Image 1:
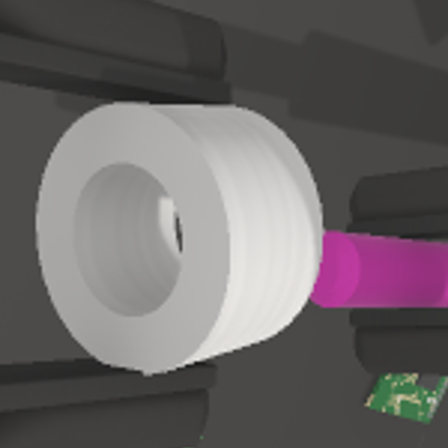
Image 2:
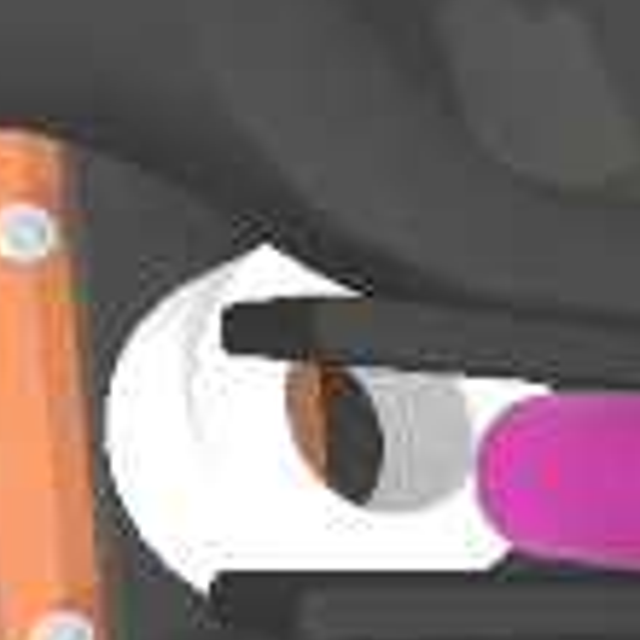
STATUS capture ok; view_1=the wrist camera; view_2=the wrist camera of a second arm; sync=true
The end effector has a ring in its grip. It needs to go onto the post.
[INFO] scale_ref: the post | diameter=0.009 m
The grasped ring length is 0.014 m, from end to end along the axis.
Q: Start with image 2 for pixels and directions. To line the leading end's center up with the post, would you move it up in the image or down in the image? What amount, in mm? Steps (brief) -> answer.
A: Leading end at (390, 406), post at (534, 473)
Gap along the axis ≈ 16.9 mm
Pushed straight on, it lands at (512, 407)
Its miss has a component of 65.2 px up in the image
Scale that way ≈ 17.85 px/mm
Offset = 65.2 / 17.85 = 3.7 mm
So: 3.7 mm down
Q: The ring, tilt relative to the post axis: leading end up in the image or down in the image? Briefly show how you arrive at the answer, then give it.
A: Leading end at (390, 406)
10 mm back along its center line: (317, 430)
If it were straight, that would be at (330, 406)
The difference has a component of 24.9 px down in the image
At about 14.89 px/mm, that's 24.9 / 14.89 = 1.7 mm
Its rear end leans asin(1.7 / 10) = 10° that way, so its leading end points up in the image
So: up
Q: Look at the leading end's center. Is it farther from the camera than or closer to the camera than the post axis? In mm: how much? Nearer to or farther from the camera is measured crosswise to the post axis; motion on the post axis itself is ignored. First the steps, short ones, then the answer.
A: Image 2: leading end at (390, 406), post at (534, 473)
Image 1: leading end at (225, 226), post at (320, 268)
Let g be the gap along the axis, d the offset away from image 2's camera, and s the offset downward in image 2
s ≈ -3.7 mm
In image 2 it looks 9.1 mm out along the axis: 0.45 g - 0.89 d - 0.04 s = 9.1
In image 1 it looks 9.9 mm out along the axis: 0.64 g + 0.77 d - 0.06 s = 9.9
Solving: g = 16.9 mm, d = -1.5 mm
So: 1.5 mm closer
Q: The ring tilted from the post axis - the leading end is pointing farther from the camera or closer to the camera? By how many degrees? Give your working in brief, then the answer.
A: Leading end at (390, 406)
10 mm back along its center line: (317, 430)
If it were straight, that would be at (330, 406)
The difference has a component of 14.0 px closer to the camera
At about 14.79 px/mm, that's 14.0 / 14.79 = 0.9 mm
Its rear end leans asin(0.9 / 10) = 5° that way, so its leading end points farther from the camera
So: 5° farther
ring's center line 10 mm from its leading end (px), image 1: (156, 236)
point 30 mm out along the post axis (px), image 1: (110, 257)
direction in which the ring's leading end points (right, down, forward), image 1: [0.59, -0.10, 0.80]
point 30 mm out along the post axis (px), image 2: (333, 459)
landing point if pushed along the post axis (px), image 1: (329, 236)
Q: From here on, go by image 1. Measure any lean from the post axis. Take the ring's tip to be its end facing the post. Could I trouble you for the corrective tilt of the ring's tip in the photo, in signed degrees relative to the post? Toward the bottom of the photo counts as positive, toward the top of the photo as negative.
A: +9°
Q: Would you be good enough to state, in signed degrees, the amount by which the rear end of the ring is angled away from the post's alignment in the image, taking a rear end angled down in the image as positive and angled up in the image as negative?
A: +9°
